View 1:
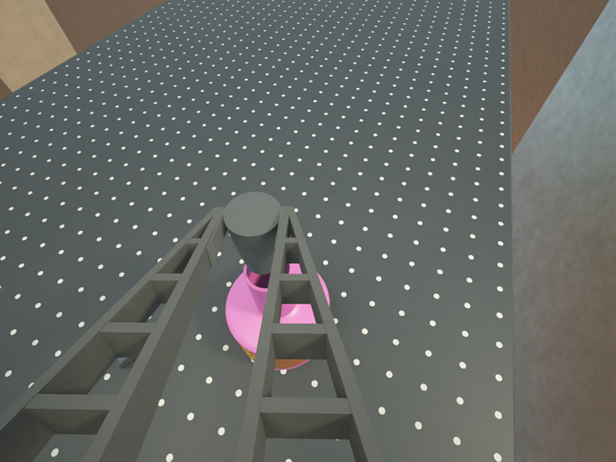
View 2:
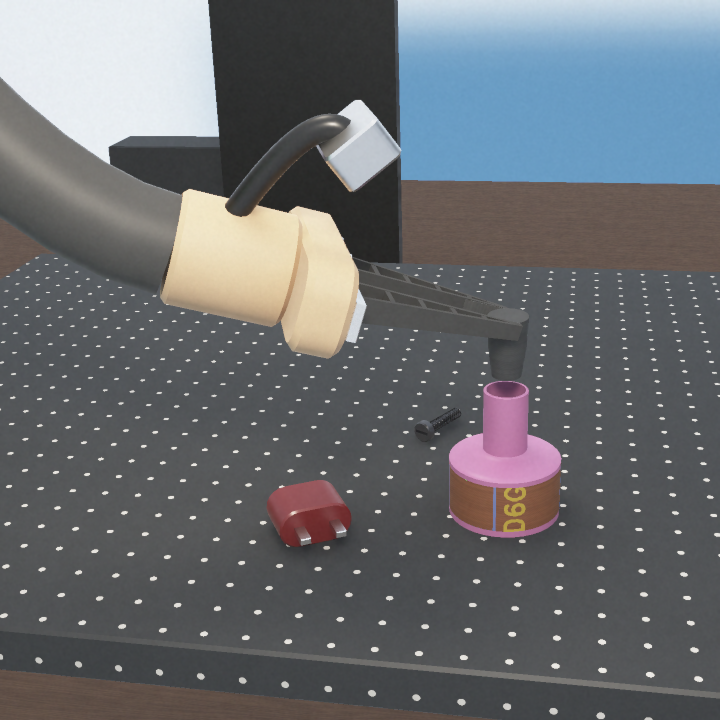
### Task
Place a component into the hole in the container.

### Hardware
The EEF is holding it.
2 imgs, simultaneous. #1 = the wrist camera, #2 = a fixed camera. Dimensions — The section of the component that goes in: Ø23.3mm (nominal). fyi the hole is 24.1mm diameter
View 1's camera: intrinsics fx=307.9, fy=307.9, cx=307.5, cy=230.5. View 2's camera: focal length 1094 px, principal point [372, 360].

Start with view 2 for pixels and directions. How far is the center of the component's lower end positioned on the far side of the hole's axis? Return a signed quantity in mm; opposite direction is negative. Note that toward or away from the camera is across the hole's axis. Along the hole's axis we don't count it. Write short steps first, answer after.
View 2: leading end at [506, 374], hole at [506, 389]
View 1: leading end at [263, 259], hole at [268, 268]
Let g be the gap along the axis, d the offset away from view 2's camera, and s the offset to the right in view 2
s ≈ 0.0 mm
In view 2 it looks 9.1 mm out along the axis: 0.91 g + 0.4 d = 9.1
In view 1 it looks -1.2 mm across the axis (right is positive): -0.82 d + 0.57 s = -1.2
Solving: g = 9.4 mm, d = 1.5 mm
Final answer: 1.5
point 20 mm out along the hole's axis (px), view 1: [262, 248]
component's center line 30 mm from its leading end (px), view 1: [255, 224]
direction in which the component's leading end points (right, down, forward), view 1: [0.00, 0.59, 0.81]
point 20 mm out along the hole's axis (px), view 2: [506, 359]
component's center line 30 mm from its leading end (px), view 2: [507, 329]
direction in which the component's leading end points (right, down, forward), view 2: [0.02, 0.91, 0.41]
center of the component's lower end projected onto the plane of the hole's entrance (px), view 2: [506, 388]
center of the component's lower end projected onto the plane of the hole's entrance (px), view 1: [265, 267]
